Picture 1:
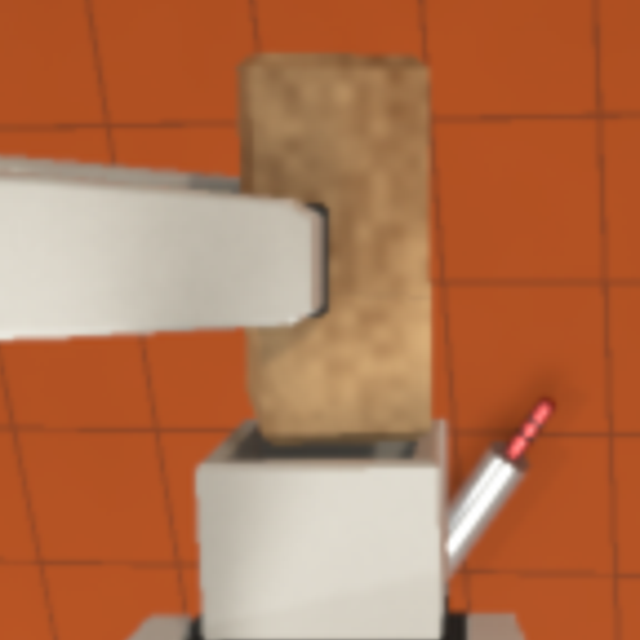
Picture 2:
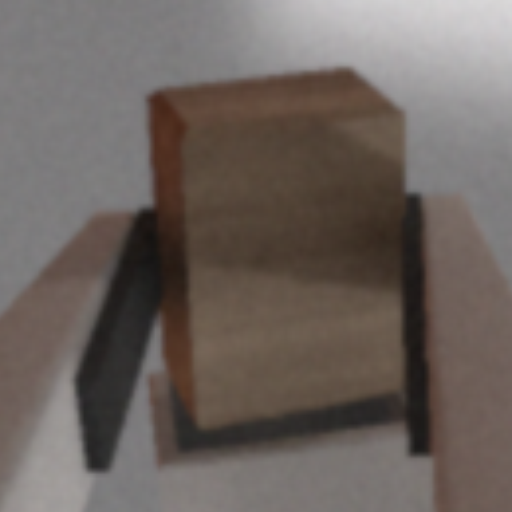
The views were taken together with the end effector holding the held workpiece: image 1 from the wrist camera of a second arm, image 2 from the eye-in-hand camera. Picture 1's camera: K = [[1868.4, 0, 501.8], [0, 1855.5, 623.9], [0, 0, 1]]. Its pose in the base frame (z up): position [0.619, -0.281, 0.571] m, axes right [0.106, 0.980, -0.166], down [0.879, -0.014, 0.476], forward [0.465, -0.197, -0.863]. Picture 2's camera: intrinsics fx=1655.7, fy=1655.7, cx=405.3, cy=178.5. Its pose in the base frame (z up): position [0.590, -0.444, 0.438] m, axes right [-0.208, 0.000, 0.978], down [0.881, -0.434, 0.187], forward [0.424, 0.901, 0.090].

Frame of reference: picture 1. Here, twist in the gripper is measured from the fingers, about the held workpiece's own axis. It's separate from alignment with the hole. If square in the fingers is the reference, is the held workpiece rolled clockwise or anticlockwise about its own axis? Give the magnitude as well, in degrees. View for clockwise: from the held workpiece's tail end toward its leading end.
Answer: anticlockwise, 21°

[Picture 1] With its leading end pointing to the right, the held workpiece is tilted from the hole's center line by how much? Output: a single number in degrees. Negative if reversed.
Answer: -1

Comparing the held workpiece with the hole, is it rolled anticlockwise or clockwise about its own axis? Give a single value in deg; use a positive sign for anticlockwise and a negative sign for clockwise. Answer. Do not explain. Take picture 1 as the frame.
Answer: 10
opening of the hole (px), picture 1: (330, 439)
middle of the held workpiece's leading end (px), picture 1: (334, 422)
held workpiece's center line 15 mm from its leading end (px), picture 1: (330, 221)
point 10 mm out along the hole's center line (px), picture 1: (326, 306)
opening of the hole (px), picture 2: (286, 398)
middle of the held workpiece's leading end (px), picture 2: (283, 384)
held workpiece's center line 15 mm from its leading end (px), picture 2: (278, 226)
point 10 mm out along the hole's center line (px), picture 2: (277, 296)
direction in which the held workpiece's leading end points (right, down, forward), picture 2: [0.00, 0.93, 0.36]
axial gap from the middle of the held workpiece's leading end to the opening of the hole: 1.3 mm
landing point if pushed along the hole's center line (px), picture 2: (284, 397)
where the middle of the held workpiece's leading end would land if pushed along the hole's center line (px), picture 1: (334, 438)

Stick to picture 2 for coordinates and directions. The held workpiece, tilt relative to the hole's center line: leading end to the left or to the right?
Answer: left

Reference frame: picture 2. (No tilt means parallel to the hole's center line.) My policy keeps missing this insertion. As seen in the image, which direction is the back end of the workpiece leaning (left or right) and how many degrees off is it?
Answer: Right, 3 degrees
